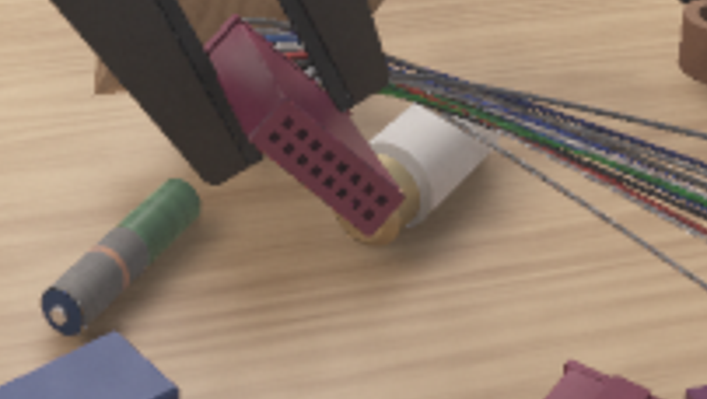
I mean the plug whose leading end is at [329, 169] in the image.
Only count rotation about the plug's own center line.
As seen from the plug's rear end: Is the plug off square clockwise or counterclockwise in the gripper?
clockwise

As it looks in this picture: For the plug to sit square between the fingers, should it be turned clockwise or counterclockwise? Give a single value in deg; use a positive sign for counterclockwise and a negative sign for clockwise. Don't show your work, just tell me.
-20

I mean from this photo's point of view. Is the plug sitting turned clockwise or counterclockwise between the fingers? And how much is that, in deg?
counterclockwise, 20°

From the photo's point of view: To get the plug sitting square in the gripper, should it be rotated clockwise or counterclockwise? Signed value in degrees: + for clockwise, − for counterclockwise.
+20
